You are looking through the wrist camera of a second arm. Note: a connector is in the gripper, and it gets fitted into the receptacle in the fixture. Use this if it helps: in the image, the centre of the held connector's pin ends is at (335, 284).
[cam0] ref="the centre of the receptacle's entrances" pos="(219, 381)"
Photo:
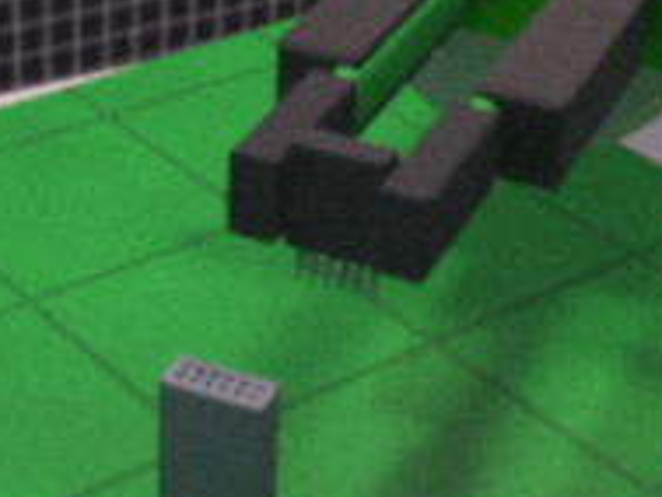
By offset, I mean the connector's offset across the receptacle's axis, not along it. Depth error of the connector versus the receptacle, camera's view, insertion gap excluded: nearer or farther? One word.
farther
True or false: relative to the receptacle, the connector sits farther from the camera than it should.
True
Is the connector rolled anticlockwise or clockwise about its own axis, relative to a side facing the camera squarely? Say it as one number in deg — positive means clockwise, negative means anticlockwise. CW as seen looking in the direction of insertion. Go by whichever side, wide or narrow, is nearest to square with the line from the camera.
+21.0
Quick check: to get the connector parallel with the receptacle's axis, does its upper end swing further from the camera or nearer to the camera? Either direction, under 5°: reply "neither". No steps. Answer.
neither
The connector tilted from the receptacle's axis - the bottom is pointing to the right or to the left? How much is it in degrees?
Right, 0.1°
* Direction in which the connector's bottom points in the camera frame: [-0.03, 0.88, 0.47]
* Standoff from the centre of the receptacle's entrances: 1.02 cm
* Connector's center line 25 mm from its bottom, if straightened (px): (343, 149)
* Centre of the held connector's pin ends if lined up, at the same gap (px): (221, 327)
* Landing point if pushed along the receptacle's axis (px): (332, 336)
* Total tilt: 0.1°
